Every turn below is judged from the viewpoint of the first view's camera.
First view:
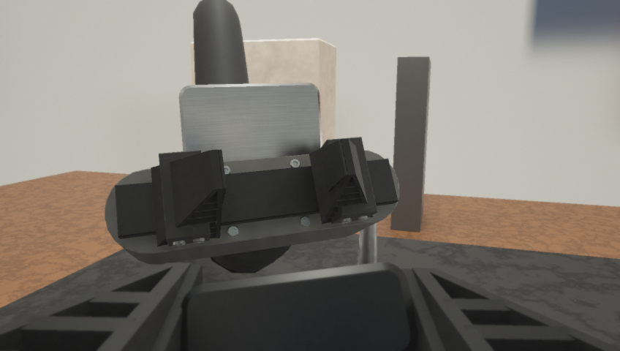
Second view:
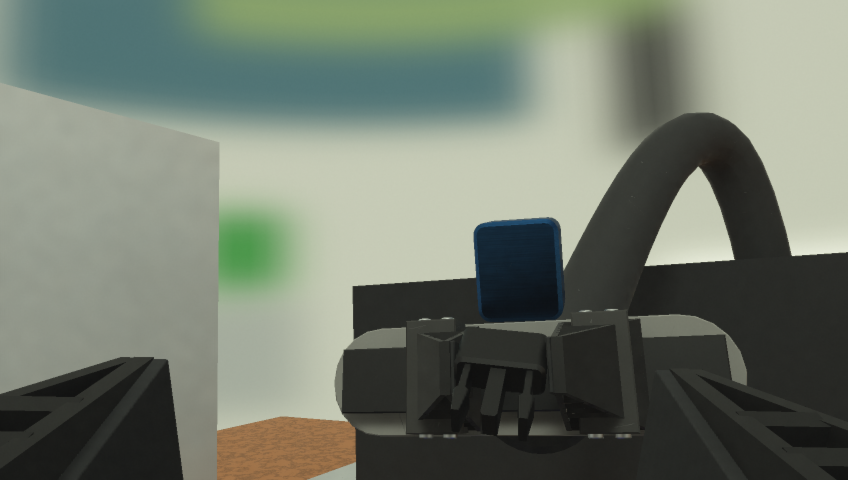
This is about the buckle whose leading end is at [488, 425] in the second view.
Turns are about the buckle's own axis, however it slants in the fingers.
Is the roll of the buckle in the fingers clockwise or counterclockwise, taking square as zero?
counterclockwise

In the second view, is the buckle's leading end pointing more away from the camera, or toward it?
toward
